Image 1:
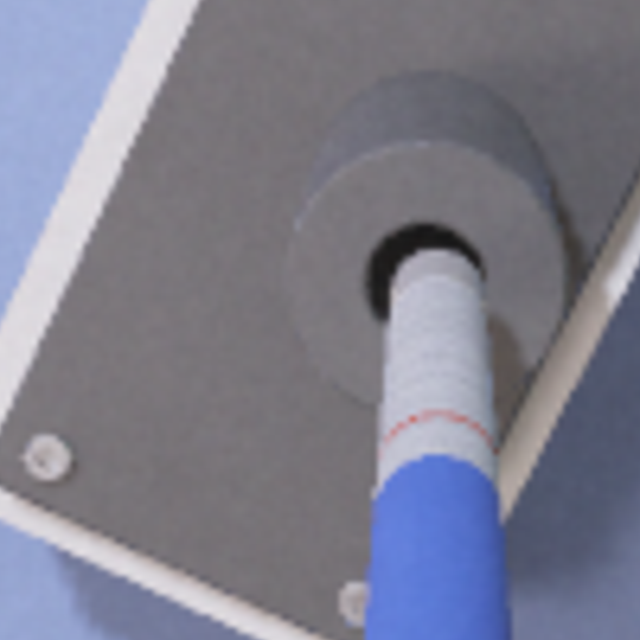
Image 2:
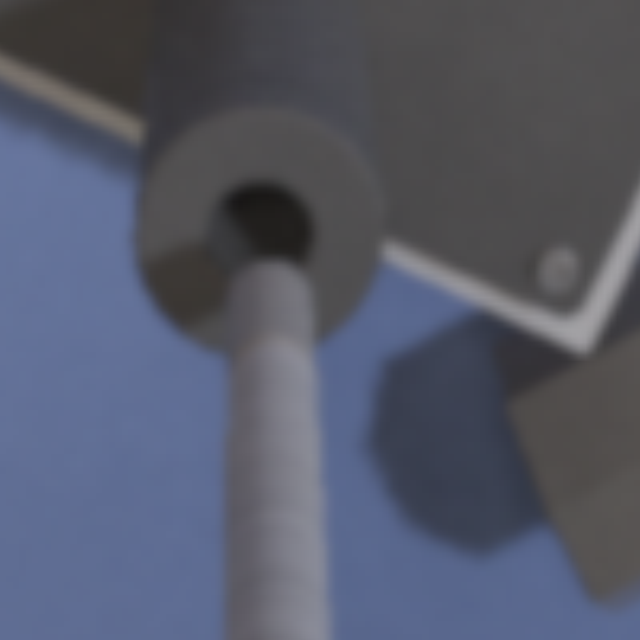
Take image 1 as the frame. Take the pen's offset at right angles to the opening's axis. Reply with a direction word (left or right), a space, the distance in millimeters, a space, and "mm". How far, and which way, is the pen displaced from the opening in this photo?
right 0.9 mm
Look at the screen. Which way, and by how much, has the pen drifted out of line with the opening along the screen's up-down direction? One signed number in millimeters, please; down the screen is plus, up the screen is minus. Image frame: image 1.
-0.8 mm
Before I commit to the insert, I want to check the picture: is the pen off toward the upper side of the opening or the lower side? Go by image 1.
It's off toward the upper side in the picture.
